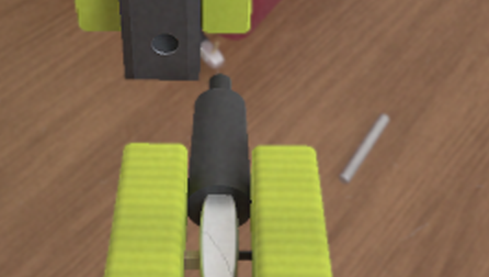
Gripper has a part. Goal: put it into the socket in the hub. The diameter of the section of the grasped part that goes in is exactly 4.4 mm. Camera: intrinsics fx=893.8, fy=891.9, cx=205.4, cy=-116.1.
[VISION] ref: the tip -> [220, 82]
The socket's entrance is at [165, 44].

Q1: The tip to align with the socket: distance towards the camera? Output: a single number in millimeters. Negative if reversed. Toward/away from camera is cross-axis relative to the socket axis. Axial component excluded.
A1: +1.5
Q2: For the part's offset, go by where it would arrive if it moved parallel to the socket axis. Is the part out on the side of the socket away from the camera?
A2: Yes
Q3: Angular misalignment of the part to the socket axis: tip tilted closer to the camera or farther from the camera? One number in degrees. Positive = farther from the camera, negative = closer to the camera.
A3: +4
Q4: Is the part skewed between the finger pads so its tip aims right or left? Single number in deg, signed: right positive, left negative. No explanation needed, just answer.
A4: 0
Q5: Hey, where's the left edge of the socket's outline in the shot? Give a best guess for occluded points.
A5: [152, 43]
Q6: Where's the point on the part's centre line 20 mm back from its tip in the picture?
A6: [219, 165]
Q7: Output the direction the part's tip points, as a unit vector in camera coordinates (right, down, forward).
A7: [0.02, -0.50, 0.86]
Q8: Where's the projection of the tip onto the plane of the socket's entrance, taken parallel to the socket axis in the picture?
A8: [220, 52]
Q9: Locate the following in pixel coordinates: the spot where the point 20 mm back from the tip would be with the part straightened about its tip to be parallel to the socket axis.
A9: [219, 170]
